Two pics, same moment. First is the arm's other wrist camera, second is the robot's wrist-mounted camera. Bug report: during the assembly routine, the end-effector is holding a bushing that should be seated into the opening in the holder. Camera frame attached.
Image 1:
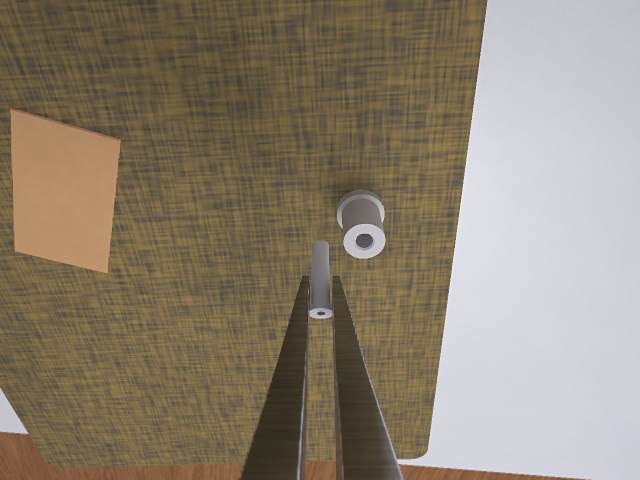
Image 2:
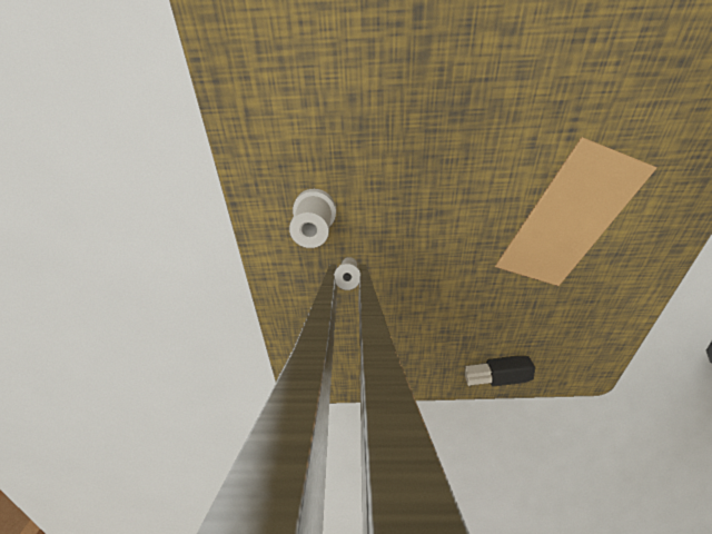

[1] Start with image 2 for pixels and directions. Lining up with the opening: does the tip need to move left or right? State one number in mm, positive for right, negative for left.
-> -18.5

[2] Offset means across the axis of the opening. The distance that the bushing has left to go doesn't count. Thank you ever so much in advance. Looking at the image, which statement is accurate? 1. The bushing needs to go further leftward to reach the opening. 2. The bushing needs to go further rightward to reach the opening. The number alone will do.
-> 1

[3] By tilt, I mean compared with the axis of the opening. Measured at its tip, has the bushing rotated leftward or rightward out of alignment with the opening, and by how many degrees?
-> Rightward, 5°

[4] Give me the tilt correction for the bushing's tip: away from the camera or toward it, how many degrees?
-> Toward the camera, 23°

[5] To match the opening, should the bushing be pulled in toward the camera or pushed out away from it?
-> Pulled in

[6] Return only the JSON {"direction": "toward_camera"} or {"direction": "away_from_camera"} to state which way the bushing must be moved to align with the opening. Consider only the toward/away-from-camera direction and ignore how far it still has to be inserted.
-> {"direction": "toward_camera"}

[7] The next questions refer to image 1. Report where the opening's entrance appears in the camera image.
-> (364, 241)

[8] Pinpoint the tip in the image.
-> (320, 245)

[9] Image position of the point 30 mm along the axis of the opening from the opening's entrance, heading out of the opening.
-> (371, 290)

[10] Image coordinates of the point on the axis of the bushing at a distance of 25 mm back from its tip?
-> (320, 309)

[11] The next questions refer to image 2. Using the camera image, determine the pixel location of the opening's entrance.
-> (309, 230)

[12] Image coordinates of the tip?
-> (349, 264)

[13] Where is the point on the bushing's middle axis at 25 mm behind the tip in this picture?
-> (347, 276)

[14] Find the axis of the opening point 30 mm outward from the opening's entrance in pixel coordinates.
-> (298, 268)

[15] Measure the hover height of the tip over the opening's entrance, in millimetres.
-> 14.5 mm

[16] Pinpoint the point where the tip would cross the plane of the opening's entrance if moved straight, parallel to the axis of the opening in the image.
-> (349, 247)

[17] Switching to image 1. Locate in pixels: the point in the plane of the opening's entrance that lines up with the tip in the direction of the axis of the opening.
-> (320, 224)
